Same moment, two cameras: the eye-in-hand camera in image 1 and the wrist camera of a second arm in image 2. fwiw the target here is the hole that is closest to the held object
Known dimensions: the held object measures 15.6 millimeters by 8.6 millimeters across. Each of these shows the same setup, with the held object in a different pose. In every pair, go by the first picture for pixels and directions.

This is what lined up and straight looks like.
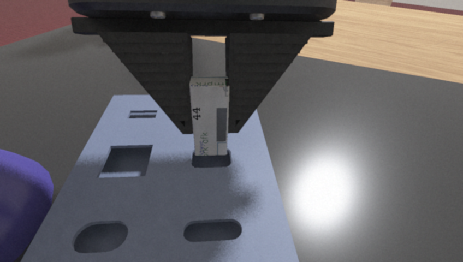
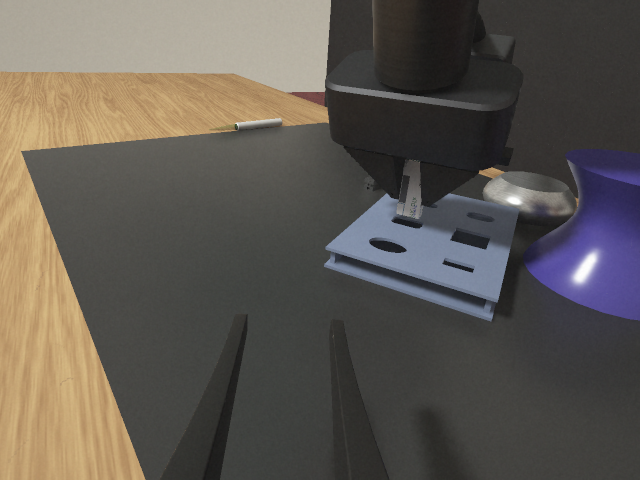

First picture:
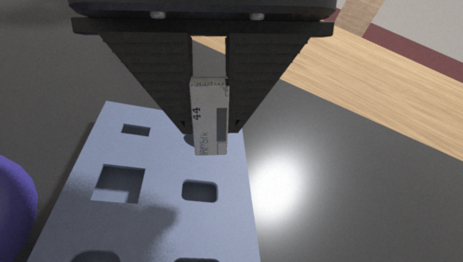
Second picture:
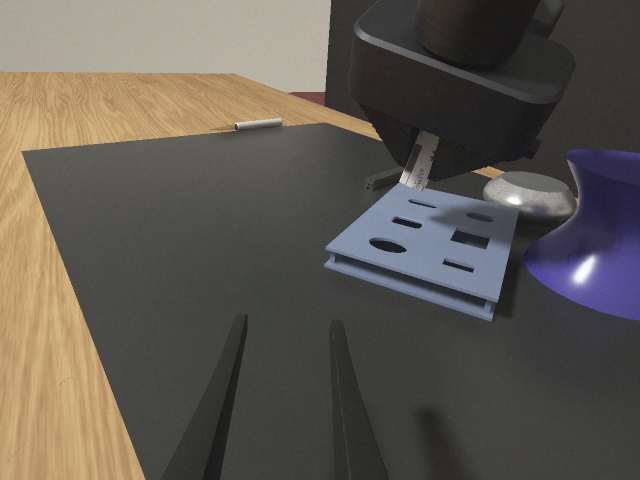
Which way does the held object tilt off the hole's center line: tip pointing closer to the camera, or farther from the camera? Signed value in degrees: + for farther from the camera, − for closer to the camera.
-2
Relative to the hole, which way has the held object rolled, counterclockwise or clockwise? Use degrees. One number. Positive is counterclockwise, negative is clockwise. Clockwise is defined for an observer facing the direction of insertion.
0
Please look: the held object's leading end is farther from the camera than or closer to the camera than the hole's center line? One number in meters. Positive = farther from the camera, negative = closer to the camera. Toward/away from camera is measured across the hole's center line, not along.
0.0056
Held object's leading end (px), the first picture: (211, 149)

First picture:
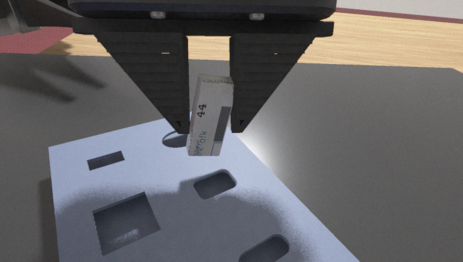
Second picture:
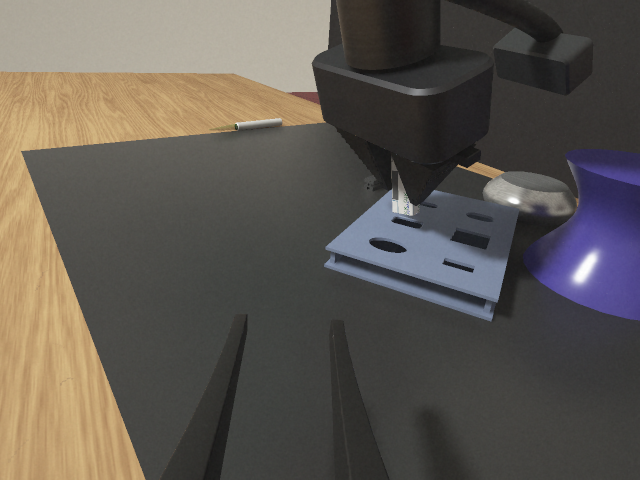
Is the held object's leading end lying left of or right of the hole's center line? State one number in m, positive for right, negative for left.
-0.0065
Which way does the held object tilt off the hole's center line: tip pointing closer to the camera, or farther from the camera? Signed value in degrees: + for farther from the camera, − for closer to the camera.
-5
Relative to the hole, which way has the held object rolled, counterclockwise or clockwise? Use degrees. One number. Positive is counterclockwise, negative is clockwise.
-16
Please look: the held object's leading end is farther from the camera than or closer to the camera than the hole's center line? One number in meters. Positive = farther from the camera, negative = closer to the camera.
0.0102
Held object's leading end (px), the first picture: (202, 150)
